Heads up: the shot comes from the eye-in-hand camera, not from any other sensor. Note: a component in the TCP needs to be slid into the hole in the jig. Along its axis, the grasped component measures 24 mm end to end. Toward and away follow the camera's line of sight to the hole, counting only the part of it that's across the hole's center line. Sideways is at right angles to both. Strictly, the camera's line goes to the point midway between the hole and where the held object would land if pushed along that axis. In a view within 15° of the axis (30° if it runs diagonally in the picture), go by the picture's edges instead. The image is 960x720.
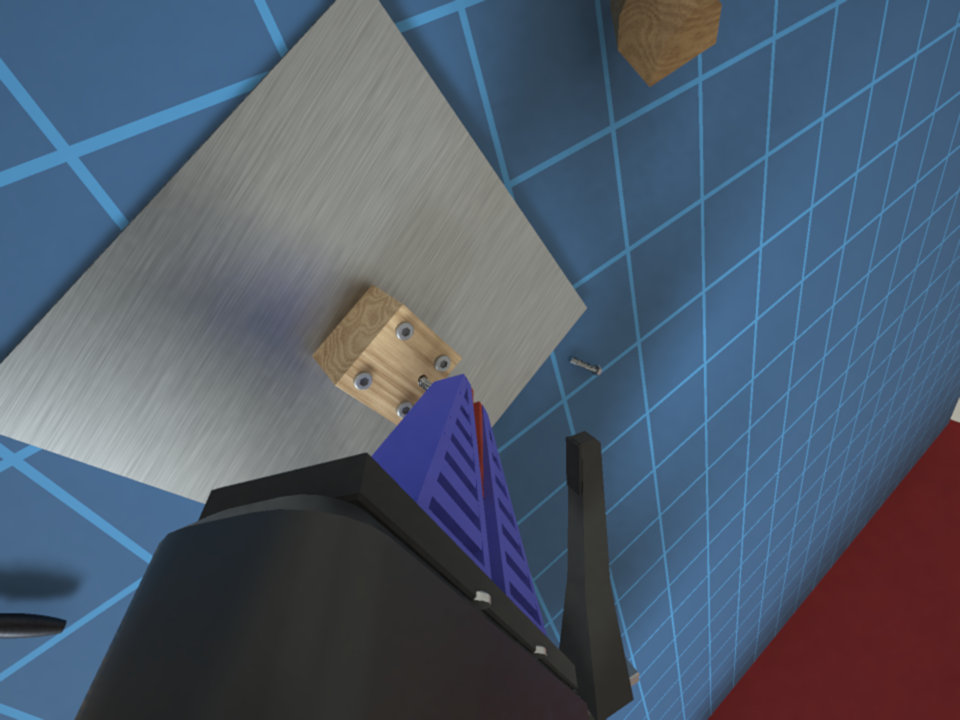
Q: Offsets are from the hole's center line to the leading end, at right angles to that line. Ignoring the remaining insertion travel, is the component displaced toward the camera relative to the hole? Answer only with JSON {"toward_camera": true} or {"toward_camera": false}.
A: {"toward_camera": true}
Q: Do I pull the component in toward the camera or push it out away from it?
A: Push it out away from the camera, 1.7 mm.
